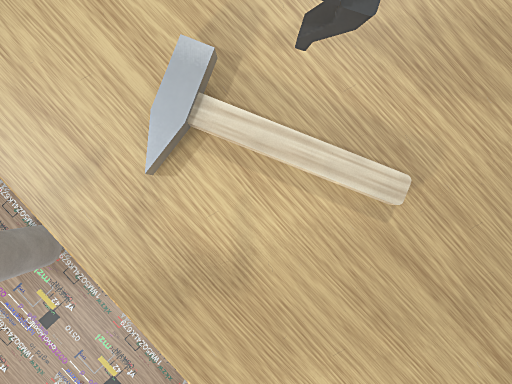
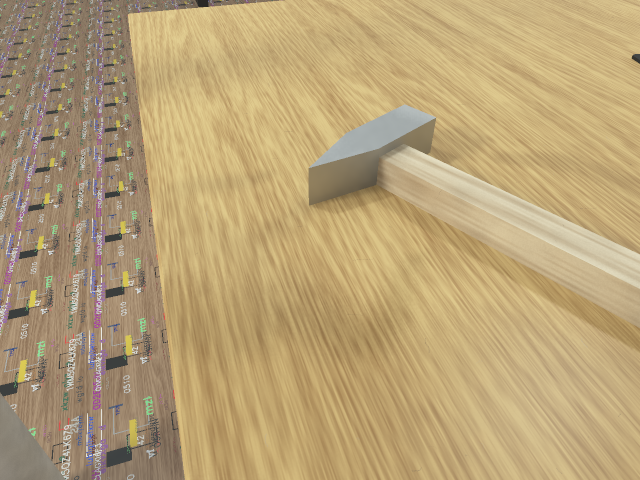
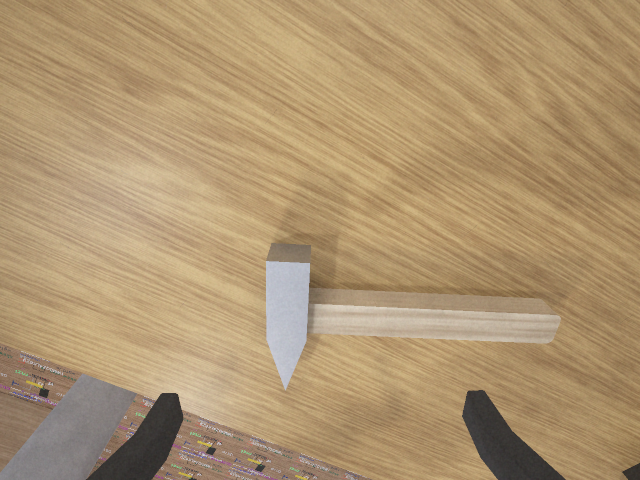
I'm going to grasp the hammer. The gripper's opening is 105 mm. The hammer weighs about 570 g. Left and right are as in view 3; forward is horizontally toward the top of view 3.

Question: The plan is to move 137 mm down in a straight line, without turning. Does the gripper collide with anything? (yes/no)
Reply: yes
